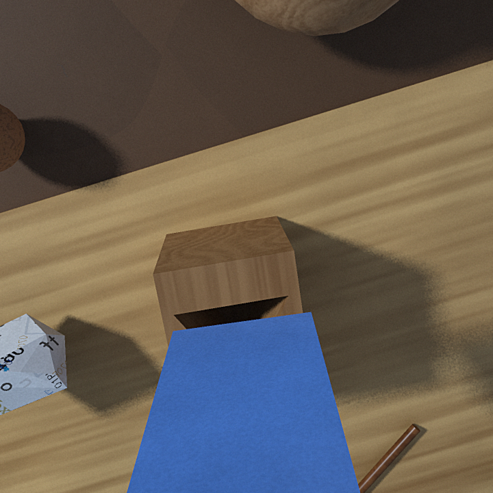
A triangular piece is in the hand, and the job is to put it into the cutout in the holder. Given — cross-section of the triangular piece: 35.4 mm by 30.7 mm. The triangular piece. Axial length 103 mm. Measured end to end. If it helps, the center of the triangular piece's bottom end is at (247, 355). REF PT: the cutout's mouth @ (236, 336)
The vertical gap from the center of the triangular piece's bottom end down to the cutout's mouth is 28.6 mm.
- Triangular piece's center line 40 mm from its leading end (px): (248, 452)
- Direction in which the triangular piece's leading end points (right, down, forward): [0.00, -0.29, 0.96]
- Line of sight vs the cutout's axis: 24°
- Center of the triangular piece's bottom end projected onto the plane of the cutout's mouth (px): (242, 314)
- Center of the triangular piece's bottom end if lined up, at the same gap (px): (240, 380)
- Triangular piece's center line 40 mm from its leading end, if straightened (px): (259, 446)
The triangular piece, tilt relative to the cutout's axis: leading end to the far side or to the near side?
Near side
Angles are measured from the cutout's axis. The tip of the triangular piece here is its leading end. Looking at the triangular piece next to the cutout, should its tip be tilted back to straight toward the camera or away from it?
Its tip should be tilted back away from the camera.
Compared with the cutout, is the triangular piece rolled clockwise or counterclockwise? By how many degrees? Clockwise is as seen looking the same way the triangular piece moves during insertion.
0°
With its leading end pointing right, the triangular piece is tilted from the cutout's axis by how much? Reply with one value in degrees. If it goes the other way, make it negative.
3
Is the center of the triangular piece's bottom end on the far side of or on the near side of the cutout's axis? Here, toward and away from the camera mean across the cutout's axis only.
Near side
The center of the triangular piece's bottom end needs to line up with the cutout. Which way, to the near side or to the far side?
Far side
